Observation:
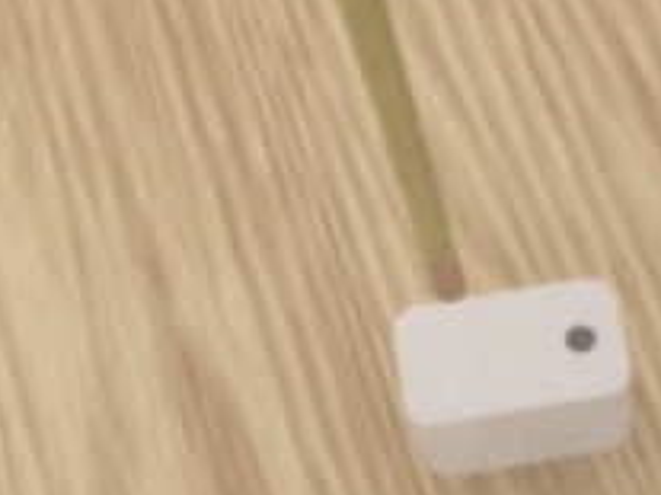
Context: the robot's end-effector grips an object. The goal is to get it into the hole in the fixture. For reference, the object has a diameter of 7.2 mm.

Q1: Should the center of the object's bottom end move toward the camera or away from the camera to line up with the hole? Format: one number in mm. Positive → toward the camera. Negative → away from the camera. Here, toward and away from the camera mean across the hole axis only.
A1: -5.7
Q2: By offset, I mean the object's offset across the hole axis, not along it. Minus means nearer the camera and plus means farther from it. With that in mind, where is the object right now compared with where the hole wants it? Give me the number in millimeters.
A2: -5.7 mm
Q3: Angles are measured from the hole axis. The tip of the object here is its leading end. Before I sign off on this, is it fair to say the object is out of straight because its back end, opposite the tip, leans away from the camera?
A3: Yes
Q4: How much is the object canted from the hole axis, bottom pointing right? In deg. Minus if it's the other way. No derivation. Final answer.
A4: 2
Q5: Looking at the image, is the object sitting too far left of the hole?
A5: Yes
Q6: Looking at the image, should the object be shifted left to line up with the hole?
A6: No
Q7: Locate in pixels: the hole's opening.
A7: (580, 339)
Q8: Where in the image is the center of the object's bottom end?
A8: (451, 291)
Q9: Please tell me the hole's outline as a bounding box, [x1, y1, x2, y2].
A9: [564, 324, 597, 353]
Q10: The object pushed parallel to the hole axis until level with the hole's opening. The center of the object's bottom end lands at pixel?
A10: (472, 375)
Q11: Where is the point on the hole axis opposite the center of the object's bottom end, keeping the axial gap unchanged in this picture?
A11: (574, 251)
